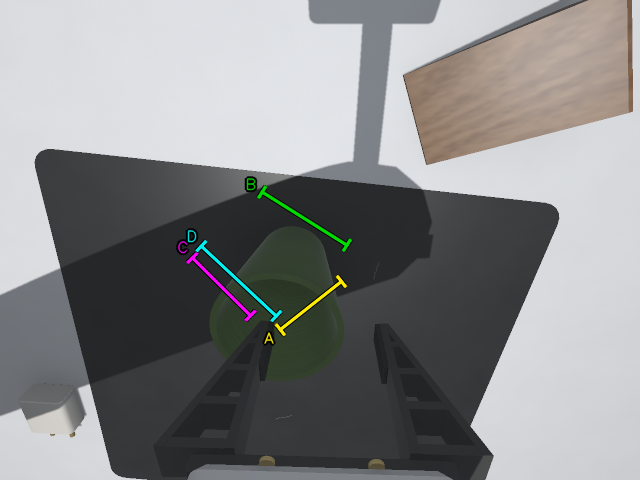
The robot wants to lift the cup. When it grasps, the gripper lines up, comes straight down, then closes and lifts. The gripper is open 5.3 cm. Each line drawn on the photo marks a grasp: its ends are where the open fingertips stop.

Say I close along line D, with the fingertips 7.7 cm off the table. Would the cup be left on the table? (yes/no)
no
